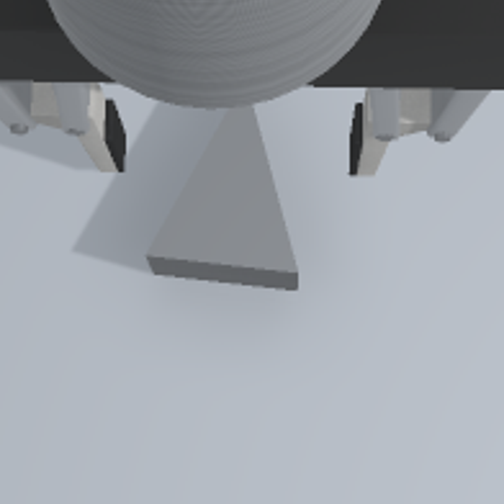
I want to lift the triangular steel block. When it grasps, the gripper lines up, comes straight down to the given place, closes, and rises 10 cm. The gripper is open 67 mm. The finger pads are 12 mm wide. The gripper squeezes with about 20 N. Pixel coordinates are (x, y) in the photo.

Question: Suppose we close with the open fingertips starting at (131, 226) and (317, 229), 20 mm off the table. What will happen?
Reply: It's held firmly, and lifts cleanly.
